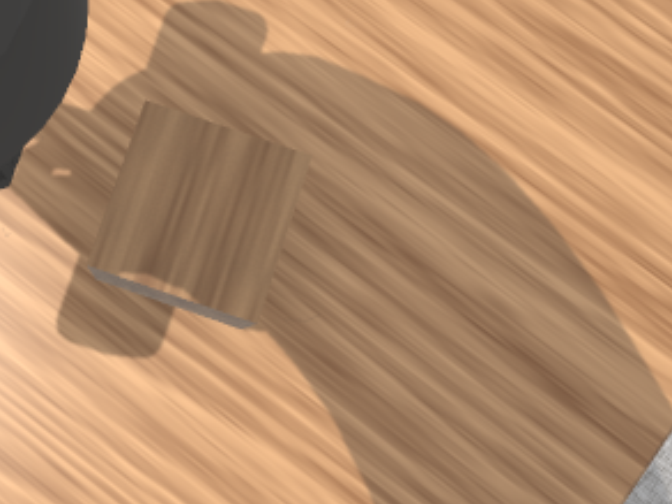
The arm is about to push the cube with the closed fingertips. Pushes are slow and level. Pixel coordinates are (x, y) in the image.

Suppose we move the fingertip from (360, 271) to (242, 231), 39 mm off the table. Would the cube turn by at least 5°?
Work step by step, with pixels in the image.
In the image, it goes mostly left.
The center of mass is at (196, 222). Projected to the push's height, it's at (198, 216).
The push's line passes through the center of mass.
Pushing left, through the center of mass, slides it with almost no turn.
Answer: No
